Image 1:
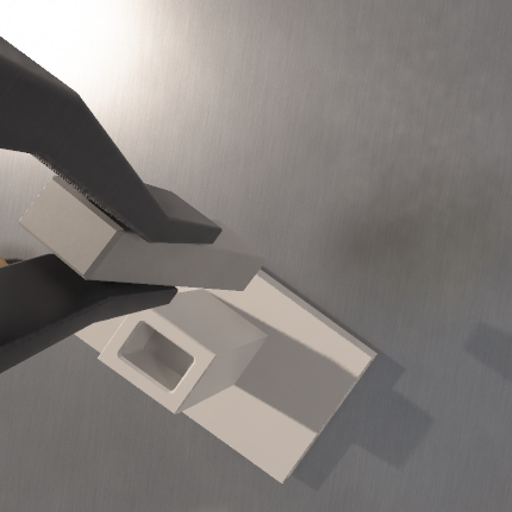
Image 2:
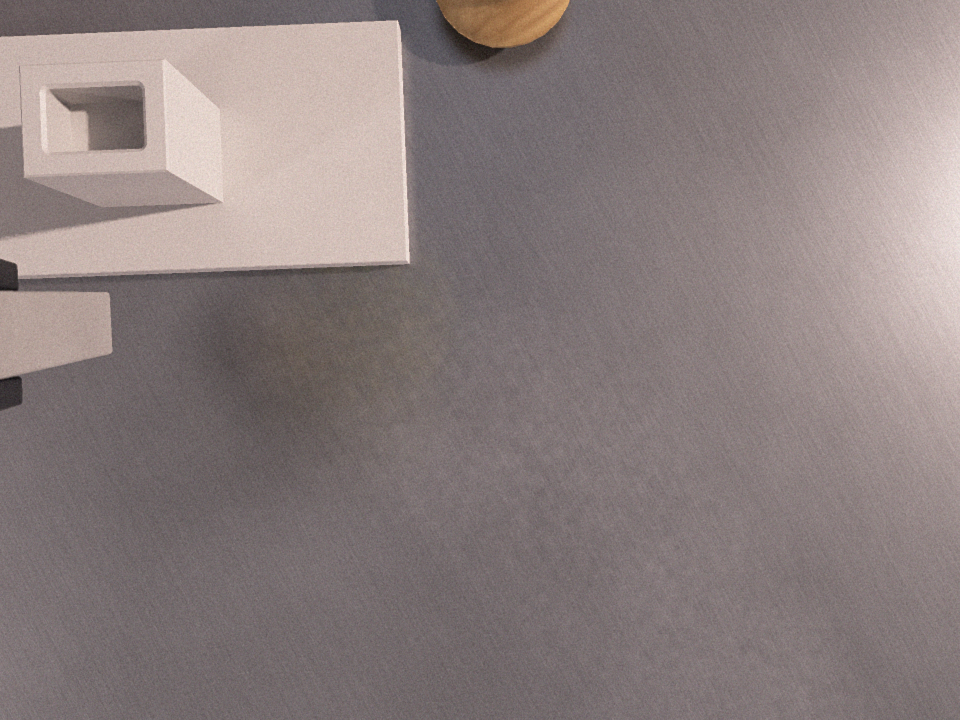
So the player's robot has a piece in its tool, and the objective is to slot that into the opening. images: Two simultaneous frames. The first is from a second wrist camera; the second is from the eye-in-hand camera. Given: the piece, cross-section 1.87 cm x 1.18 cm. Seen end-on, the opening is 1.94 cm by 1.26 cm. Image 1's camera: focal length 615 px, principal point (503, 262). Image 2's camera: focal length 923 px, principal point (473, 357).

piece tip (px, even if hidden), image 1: (231, 256)
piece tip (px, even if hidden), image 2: (61, 324)
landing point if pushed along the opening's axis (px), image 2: (80, 325)
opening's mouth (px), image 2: (93, 117)
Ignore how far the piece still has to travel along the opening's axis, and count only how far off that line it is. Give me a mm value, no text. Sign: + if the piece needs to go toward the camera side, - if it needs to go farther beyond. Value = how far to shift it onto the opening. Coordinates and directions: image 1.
-33.3
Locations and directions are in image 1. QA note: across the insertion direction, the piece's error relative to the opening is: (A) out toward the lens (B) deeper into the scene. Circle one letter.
A
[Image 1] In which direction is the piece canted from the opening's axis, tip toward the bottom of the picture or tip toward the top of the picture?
down
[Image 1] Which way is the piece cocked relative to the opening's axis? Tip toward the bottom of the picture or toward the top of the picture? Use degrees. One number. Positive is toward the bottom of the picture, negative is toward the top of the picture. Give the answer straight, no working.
7
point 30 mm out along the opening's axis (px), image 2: (17, 72)
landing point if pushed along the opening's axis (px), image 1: (245, 255)
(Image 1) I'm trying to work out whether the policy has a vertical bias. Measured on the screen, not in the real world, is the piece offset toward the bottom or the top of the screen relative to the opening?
Top
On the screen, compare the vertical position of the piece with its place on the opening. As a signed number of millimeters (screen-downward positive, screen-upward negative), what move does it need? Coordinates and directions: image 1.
+24.4 mm
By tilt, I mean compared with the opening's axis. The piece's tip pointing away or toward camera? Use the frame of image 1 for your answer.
toward
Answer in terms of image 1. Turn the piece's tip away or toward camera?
away
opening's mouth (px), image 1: (156, 357)
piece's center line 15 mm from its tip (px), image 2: (32, 327)
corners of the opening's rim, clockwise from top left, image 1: (141, 321), (194, 359), (170, 392), (118, 355)
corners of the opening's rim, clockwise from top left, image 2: (43, 87), (140, 83), (143, 147), (45, 151)
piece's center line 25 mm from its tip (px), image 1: (178, 246)
